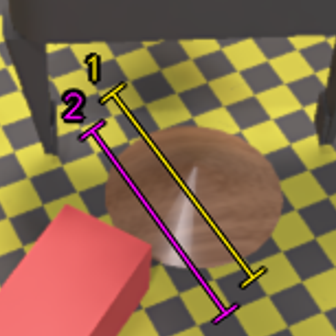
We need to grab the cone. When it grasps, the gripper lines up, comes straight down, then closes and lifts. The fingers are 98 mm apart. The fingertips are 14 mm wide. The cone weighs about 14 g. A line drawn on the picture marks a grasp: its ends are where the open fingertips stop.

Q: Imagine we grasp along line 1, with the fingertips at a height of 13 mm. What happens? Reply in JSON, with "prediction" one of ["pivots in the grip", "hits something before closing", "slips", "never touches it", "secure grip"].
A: {"prediction": "slips"}
